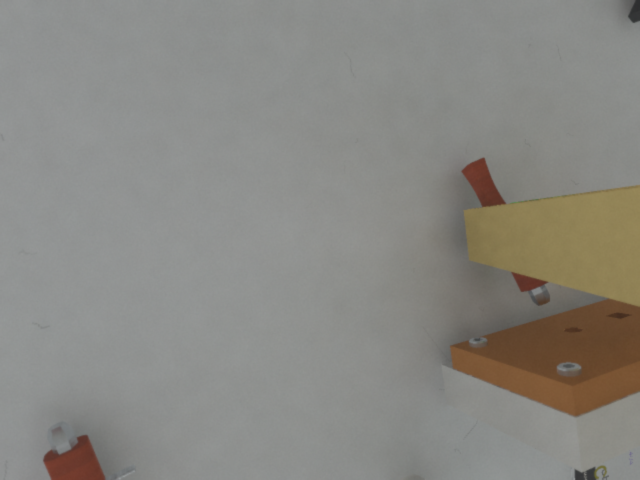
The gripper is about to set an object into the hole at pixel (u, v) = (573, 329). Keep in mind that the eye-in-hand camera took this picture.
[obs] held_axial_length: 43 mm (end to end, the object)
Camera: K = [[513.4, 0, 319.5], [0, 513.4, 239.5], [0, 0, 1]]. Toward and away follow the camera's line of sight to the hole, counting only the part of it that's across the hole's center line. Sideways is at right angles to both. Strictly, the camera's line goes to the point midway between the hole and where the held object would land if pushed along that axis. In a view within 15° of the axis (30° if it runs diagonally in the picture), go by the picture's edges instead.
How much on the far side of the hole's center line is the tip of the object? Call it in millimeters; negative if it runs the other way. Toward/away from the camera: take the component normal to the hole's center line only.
-3.2

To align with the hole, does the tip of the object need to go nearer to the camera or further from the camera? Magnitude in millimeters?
further, 3.2 mm

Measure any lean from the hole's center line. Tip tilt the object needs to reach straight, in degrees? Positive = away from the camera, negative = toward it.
+5°

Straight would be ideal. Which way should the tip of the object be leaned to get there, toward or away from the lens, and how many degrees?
Away from the lens, 5°

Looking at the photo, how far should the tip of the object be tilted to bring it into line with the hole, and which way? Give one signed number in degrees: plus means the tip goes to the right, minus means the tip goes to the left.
-20°

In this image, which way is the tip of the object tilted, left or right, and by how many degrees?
Right, 20 degrees
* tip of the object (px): (544, 303)
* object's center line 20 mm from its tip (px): (510, 238)
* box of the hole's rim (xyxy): [563, 327, 582, 332]
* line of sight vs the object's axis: 82°
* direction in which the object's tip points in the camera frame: [0.41, 0.90, -0.14]
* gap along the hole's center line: 8.6 mm
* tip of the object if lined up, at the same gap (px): (569, 299)
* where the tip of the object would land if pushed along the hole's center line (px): (547, 334)
